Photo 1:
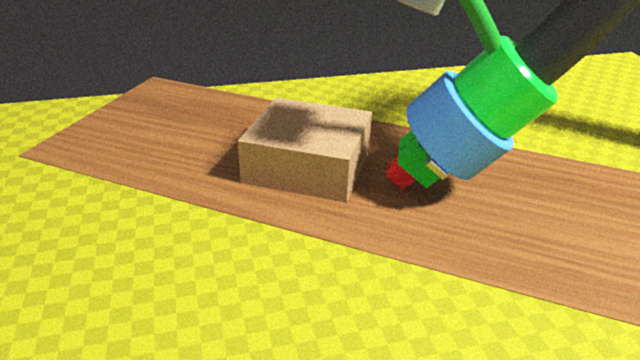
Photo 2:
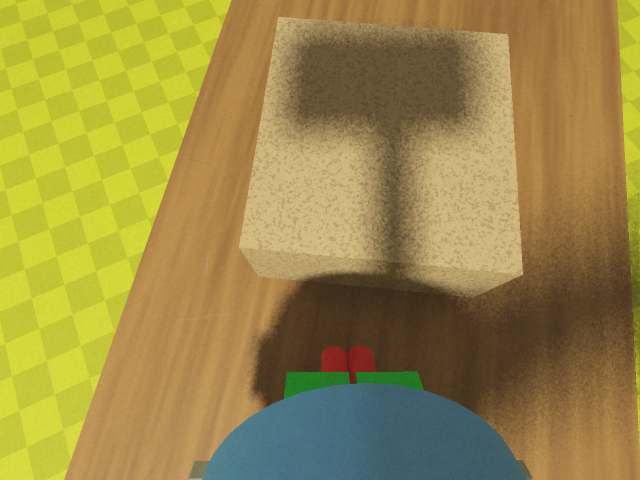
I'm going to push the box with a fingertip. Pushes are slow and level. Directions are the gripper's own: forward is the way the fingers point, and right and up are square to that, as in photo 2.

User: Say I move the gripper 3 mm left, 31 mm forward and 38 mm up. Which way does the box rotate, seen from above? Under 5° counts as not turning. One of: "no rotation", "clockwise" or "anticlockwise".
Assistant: clockwise

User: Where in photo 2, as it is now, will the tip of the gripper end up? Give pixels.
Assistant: (335, 248)

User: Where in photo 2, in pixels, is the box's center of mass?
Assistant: (378, 160)

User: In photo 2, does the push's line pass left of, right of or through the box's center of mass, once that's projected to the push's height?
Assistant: Left of it

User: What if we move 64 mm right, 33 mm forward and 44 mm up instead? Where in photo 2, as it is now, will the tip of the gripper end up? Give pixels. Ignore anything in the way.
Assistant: (492, 232)

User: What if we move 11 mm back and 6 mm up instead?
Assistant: (348, 376)
